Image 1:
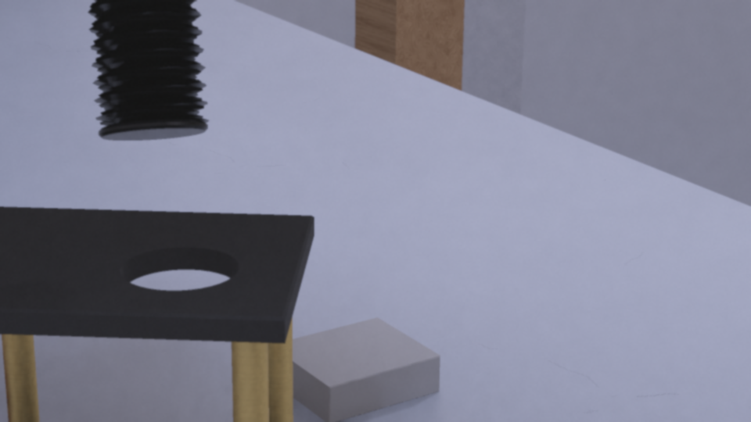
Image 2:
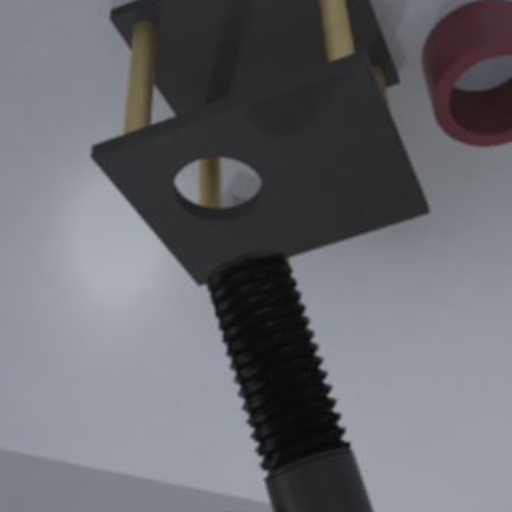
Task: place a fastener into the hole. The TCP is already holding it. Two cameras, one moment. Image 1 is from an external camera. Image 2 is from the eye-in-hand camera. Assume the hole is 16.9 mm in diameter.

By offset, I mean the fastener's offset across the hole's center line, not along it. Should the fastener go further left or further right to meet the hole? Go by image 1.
right
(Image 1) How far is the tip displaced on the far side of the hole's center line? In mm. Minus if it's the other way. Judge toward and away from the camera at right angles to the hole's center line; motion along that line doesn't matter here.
4.4
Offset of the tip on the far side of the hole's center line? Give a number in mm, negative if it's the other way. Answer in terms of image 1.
4.4
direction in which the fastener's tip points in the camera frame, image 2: [-0.33, -0.88, 0.33]
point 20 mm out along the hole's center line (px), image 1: [175, 133]
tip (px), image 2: [247, 269]
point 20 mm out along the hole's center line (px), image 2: [218, 270]
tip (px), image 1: [153, 134]
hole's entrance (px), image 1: [180, 267]
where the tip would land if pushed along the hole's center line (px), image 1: [158, 257]
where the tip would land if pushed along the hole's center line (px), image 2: [244, 196]
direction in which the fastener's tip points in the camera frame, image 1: [0.08, 1.00, -0.04]
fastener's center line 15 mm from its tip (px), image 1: [146, 29]
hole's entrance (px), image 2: [218, 190]
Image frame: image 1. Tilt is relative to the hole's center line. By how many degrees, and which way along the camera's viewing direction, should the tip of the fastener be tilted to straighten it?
21.9° away from the camera
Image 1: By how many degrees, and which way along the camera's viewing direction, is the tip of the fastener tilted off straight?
21.9° toward the camera
